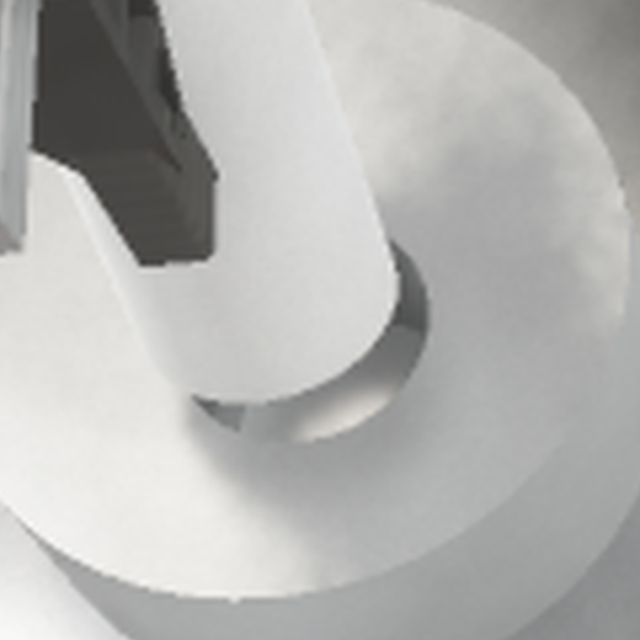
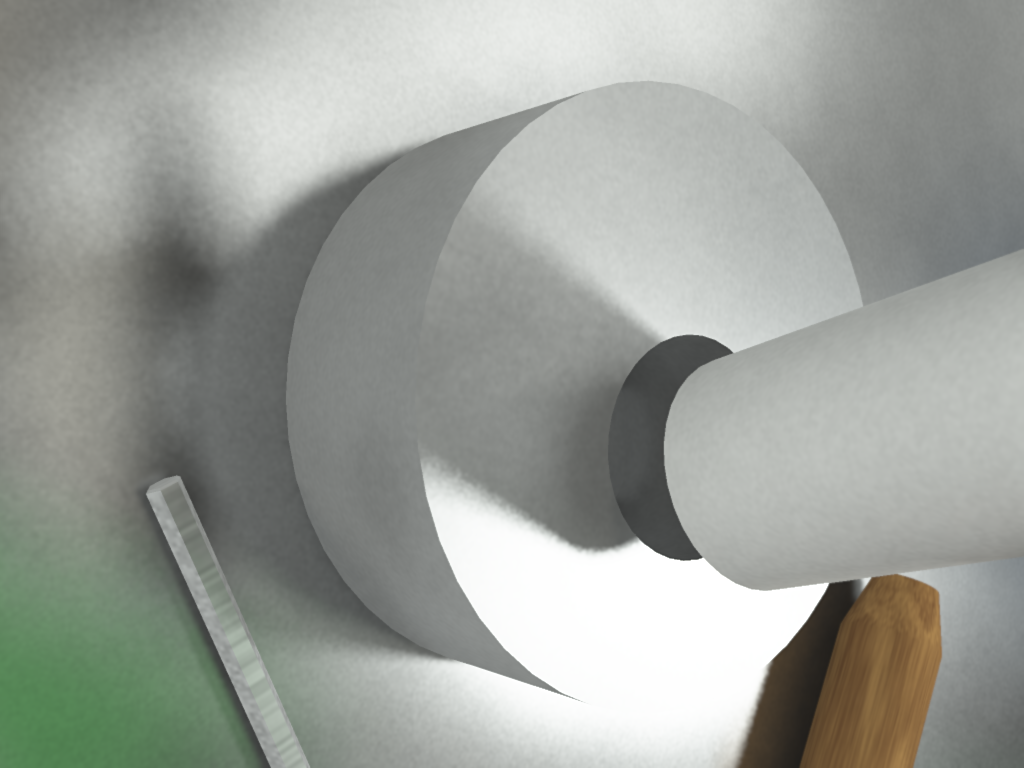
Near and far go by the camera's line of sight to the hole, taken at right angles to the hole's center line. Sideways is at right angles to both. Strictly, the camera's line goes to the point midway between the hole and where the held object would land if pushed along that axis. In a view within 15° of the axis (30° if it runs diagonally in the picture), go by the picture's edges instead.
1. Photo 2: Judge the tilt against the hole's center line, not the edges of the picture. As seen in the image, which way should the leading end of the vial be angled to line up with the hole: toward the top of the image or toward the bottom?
top

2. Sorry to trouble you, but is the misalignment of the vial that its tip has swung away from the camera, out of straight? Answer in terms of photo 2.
Yes

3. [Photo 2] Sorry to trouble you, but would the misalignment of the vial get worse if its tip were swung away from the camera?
Yes

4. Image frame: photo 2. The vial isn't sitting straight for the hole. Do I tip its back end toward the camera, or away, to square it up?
Away

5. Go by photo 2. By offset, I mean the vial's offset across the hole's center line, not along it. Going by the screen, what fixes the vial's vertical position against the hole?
Bring it higher

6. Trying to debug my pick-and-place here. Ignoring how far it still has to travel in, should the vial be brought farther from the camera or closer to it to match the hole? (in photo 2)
Farther
